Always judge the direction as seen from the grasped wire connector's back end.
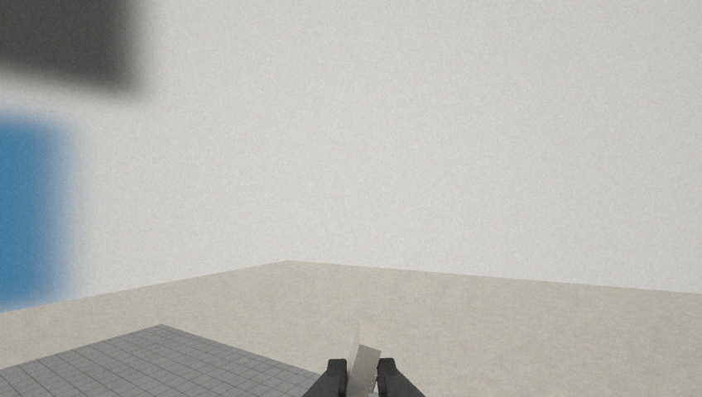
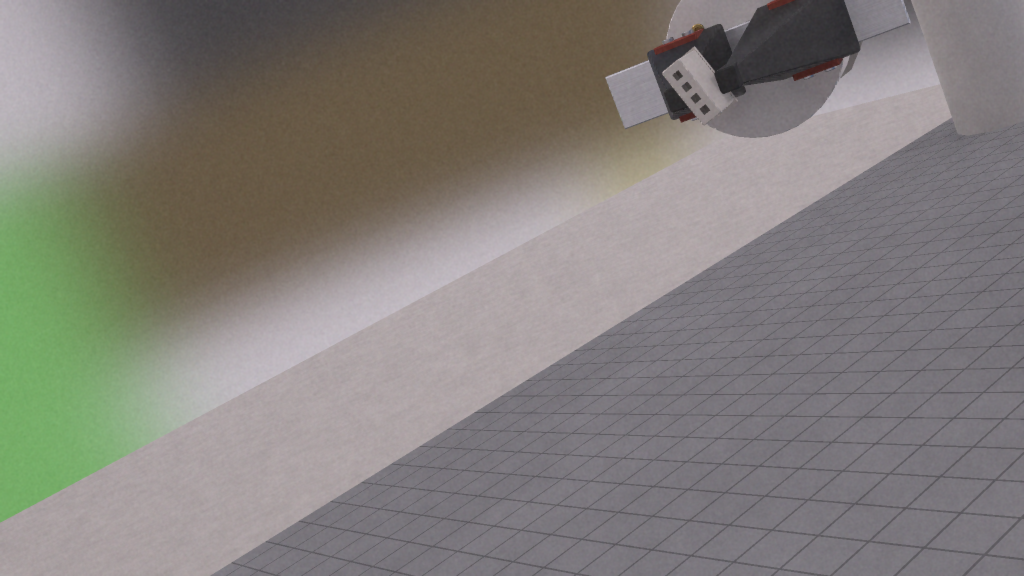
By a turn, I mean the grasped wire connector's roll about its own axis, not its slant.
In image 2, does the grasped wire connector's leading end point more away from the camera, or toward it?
toward
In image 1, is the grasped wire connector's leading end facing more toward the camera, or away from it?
away
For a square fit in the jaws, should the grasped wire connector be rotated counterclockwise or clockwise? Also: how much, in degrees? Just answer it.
counterclockwise, 19°
